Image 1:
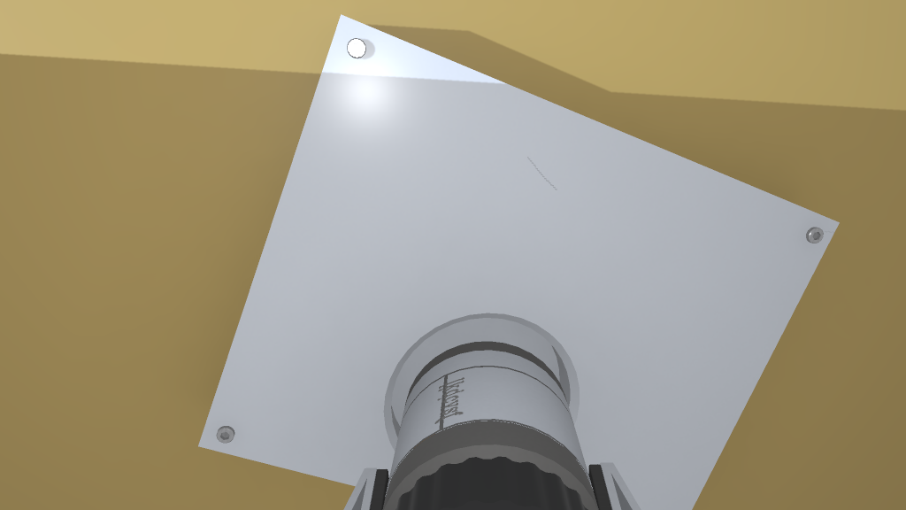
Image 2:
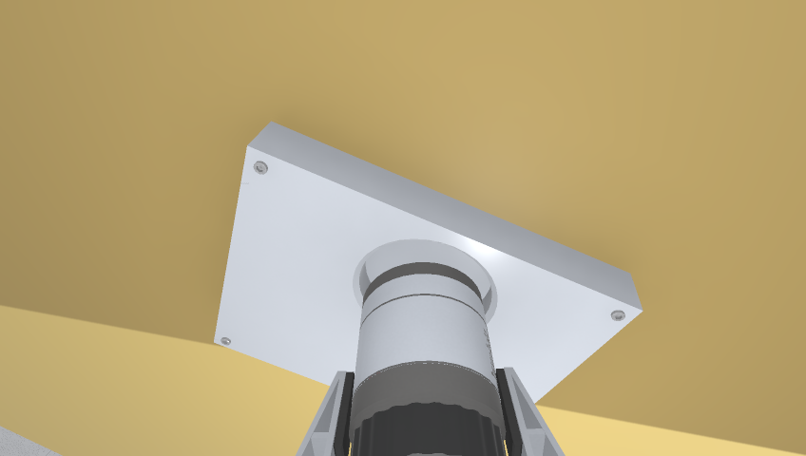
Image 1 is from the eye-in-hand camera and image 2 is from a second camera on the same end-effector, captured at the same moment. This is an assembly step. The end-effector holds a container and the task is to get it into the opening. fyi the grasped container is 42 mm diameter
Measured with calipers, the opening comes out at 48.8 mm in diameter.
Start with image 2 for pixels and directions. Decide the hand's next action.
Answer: Tilt the container's back end 9 deg left, pivoting on its leading end. Then guide it straight in.
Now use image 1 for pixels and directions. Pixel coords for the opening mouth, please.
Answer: (483, 407)
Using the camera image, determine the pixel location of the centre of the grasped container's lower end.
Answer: (485, 413)
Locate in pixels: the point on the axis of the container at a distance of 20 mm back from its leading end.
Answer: (487, 456)
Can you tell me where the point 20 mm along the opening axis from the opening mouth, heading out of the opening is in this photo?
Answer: (498, 448)
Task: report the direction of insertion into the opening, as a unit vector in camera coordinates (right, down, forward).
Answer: [-0.13, -0.25, 0.96]
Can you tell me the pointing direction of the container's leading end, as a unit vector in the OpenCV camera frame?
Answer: [0.03, -0.26, 0.96]
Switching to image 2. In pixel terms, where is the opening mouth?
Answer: (423, 295)
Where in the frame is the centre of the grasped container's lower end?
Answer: (422, 302)
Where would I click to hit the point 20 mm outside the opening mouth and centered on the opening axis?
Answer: (415, 340)
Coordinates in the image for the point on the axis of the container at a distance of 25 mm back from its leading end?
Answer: (424, 361)
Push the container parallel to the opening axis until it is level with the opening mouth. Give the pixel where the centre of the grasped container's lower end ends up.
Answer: (423, 295)
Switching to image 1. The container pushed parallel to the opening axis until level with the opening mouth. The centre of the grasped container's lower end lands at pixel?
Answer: (483, 407)
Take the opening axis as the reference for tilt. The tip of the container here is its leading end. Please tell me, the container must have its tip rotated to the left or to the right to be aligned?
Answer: To the left.
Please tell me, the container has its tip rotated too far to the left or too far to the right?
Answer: Too far to the right.
